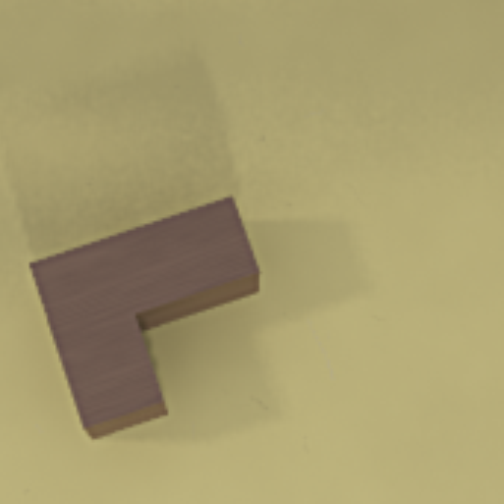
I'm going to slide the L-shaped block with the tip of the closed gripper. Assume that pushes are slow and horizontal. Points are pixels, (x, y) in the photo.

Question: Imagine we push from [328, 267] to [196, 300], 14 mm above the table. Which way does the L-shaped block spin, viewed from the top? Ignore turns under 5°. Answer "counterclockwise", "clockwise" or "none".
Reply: none
